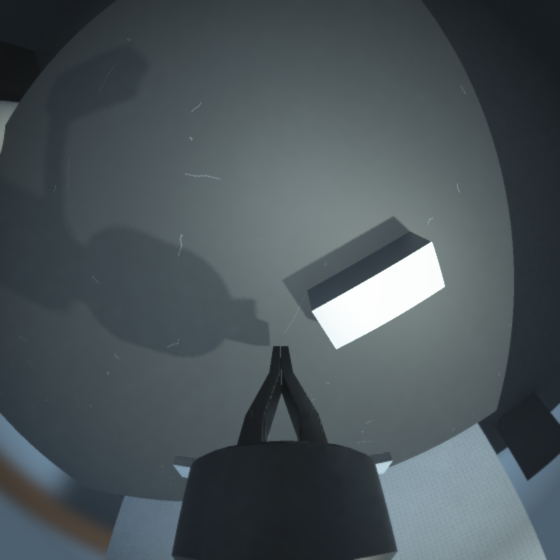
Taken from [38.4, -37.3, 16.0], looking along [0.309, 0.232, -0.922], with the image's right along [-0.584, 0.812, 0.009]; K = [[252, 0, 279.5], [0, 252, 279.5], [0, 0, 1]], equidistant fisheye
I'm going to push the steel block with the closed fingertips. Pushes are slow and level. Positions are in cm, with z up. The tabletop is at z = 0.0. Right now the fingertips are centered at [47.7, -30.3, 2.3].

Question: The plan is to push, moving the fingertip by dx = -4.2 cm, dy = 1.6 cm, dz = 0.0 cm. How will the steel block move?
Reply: It slides along with almost no turn.
